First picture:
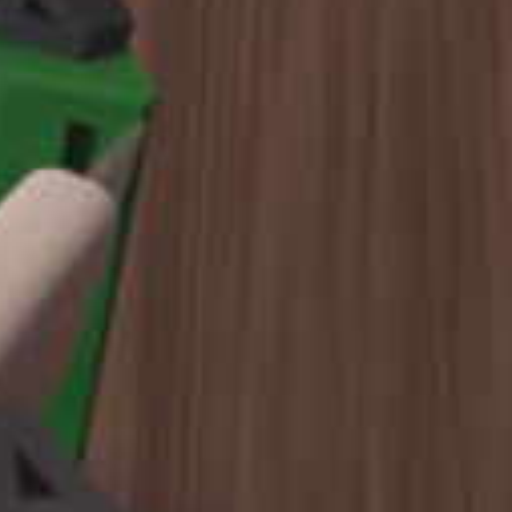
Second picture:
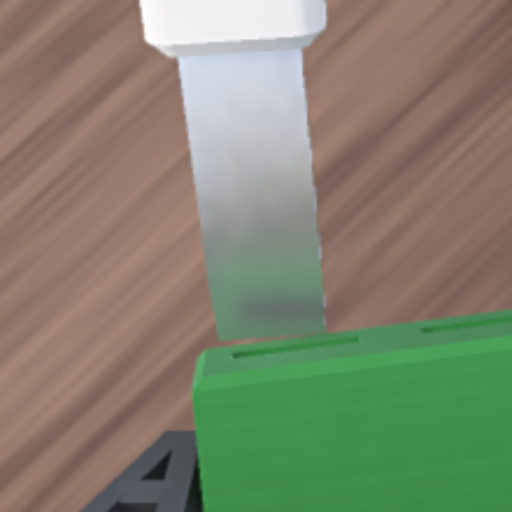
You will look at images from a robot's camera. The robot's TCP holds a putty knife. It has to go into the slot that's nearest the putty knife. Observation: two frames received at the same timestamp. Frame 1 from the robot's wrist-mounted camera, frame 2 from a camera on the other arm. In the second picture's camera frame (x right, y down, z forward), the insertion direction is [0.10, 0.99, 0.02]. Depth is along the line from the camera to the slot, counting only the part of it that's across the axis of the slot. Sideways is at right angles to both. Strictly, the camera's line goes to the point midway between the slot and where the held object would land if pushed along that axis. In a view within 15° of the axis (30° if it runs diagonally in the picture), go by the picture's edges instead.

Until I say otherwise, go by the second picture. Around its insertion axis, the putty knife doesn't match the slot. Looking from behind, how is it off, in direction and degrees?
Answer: Clockwise by 8°
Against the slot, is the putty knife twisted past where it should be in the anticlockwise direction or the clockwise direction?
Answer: clockwise
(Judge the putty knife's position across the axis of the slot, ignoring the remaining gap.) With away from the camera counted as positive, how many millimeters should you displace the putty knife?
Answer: -5.2 mm
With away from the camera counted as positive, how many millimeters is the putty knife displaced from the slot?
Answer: 5.2 mm
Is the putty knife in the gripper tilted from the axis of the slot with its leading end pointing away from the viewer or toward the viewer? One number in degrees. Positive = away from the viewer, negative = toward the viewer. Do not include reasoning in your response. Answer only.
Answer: 20
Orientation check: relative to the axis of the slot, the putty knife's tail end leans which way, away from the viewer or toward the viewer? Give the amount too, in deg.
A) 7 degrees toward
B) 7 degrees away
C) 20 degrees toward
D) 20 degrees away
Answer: C
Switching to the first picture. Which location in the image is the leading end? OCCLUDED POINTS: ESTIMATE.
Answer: [124, 177]
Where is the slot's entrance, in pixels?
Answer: [70, 190]
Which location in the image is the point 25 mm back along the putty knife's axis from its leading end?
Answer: [75, 238]
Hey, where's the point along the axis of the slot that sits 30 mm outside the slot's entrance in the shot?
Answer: [112, 294]
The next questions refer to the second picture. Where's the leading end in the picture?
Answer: [272, 335]
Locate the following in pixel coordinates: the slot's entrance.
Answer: [296, 347]
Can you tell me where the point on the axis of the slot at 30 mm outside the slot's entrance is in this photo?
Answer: [269, 88]
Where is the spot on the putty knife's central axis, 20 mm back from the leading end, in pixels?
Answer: [255, 182]
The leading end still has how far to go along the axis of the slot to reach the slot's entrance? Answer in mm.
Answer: 0.8 mm
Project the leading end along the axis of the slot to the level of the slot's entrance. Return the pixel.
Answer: [273, 341]
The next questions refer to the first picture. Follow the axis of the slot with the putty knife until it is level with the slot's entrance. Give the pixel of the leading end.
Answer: [123, 175]
